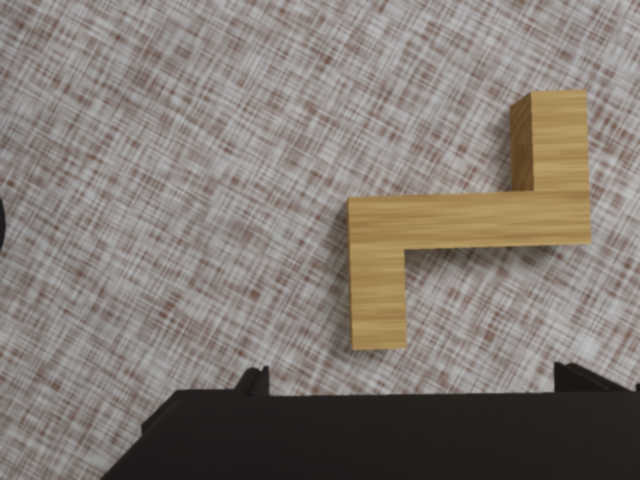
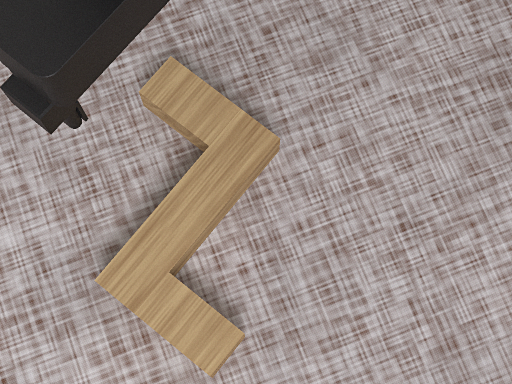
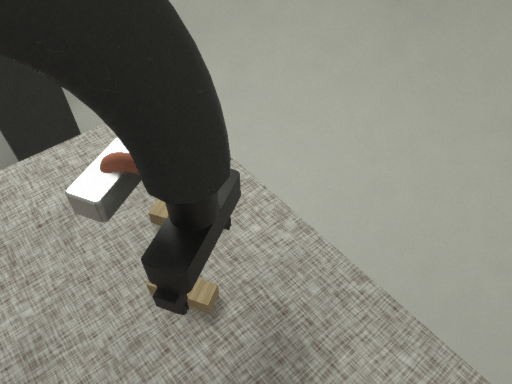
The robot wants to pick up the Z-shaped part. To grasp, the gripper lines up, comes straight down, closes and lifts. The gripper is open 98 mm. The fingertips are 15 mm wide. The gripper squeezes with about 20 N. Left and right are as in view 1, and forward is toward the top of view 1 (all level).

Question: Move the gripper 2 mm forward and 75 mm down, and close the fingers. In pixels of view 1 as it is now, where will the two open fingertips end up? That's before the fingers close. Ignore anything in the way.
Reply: (291, 328) and (468, 325)

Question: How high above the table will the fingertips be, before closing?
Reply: 4 mm

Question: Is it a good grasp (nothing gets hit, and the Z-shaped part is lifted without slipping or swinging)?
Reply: Yes.

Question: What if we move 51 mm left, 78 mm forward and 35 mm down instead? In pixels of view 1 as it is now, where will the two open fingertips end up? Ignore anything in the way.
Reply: (170, 179) and (388, 174)

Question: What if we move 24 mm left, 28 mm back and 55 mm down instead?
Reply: (240, 396) and (435, 394)

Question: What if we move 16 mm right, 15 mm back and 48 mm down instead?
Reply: (318, 377) and (523, 374)

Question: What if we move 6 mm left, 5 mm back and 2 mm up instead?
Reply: (250, 403) and (538, 400)

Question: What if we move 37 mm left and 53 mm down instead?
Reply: (213, 342) and (409, 339)

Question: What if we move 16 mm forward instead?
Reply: (269, 338) and (552, 334)

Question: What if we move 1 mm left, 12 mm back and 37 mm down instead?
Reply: (281, 380) and (499, 377)

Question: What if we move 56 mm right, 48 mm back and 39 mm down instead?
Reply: (406, 458) and (625, 456)
